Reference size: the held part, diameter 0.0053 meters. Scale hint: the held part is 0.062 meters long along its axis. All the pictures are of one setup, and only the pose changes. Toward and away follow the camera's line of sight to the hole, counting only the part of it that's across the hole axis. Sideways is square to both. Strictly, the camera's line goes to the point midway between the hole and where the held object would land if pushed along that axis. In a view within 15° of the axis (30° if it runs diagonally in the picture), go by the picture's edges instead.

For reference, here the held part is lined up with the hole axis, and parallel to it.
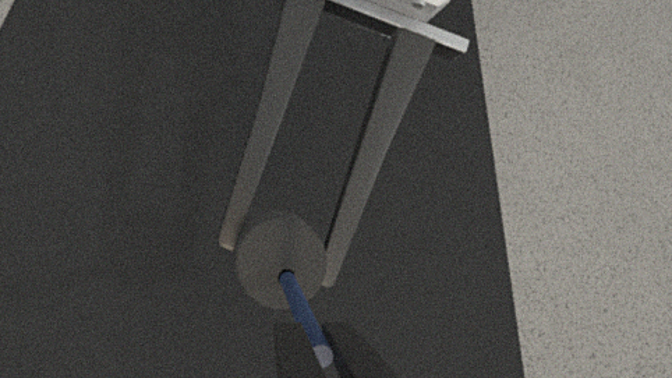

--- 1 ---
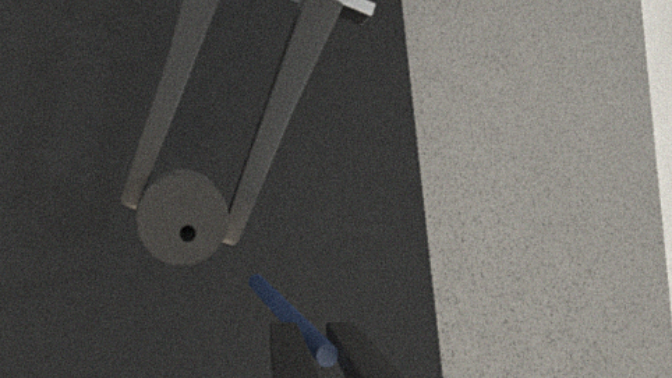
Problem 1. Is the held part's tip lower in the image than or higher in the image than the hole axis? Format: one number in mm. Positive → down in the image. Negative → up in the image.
15.9
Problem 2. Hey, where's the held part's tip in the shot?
(255, 281)
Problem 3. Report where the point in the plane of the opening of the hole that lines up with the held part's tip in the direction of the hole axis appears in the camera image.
(254, 278)
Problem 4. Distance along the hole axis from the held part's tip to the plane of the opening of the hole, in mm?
Hard to tell from nearly end-on: about 0 to 13 mm. A side view would help.

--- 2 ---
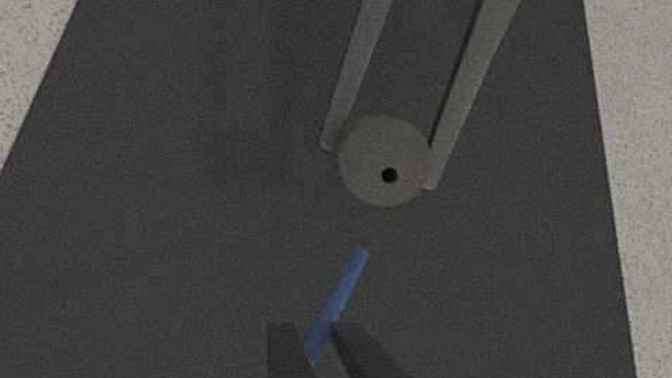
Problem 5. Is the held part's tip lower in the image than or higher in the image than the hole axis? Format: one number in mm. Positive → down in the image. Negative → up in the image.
24.0
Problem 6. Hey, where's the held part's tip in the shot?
(360, 253)
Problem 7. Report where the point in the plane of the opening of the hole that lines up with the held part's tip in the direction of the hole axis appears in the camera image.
(355, 243)
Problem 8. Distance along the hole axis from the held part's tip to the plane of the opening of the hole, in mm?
Hard to tell from nearly end-on: about 1 to 22 mm. A side view would help.

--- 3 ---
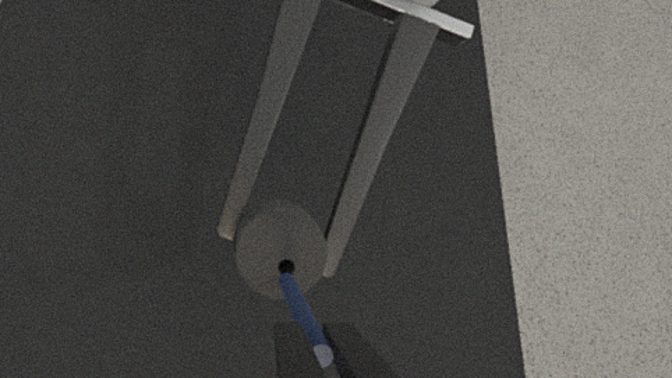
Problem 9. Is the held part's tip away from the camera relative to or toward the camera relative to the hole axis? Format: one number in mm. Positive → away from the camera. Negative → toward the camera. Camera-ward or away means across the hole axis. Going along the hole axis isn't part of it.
3.9
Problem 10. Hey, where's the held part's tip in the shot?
(286, 280)
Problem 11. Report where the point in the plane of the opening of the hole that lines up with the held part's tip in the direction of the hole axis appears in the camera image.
(286, 280)
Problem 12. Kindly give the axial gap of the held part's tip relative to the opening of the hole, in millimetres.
0.5 mm
